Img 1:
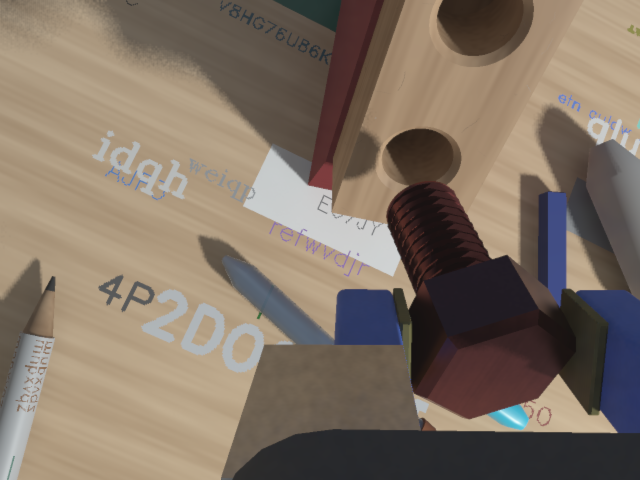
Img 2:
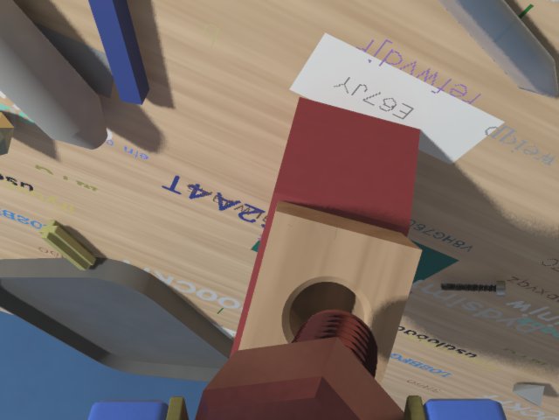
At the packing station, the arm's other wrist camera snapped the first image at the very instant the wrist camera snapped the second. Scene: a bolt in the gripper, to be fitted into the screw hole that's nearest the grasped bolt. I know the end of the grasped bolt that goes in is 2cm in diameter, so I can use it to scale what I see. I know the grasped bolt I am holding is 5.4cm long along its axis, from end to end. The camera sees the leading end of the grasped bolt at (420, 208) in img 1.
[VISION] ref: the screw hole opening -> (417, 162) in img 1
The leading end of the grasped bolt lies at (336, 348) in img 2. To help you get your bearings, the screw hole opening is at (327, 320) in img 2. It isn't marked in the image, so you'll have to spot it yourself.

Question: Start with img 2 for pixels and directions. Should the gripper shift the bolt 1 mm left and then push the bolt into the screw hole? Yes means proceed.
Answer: No. Tilt the bolt's tail end 13° right, pivoting on its leading end. Then make that move, and slide it straight in.
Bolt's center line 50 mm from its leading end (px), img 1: (492, 358)
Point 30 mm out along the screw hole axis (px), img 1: (427, 233)
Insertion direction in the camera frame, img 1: [0.03, -0.69, 0.72]
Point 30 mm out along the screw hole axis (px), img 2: (335, 364)
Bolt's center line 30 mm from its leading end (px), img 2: (313, 410)
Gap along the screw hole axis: 20 mm
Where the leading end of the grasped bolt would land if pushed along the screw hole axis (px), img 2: (330, 320)
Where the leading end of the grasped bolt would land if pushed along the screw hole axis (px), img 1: (414, 162)
